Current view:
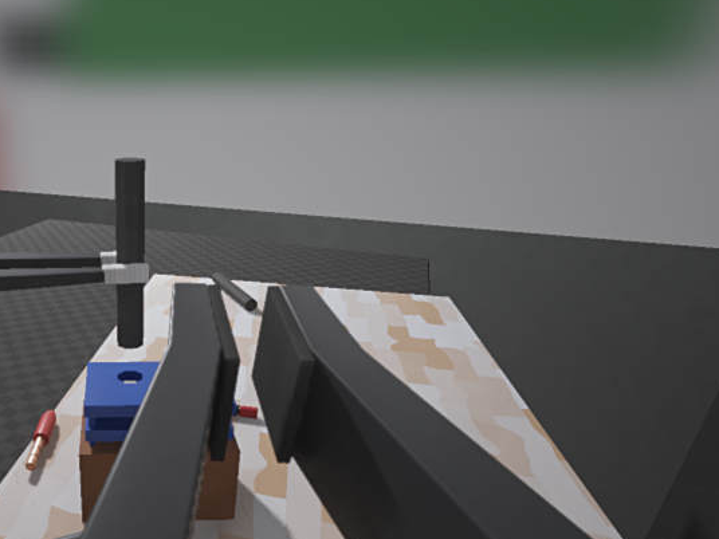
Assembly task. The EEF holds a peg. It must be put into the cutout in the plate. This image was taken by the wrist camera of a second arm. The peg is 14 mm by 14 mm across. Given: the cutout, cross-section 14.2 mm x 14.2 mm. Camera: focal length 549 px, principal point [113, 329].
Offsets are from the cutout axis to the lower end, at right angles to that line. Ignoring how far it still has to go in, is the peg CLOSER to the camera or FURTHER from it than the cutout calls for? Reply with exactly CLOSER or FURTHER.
CLOSER
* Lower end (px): [130, 343]
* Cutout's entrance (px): [130, 376]
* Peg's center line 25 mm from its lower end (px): [130, 299]
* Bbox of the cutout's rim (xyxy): [117, 370, 142, 382]
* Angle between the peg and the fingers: 90°
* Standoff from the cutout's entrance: 22.4 mm
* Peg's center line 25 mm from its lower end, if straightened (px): [130, 299]
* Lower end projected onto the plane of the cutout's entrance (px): [130, 379]
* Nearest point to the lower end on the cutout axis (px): [129, 340]
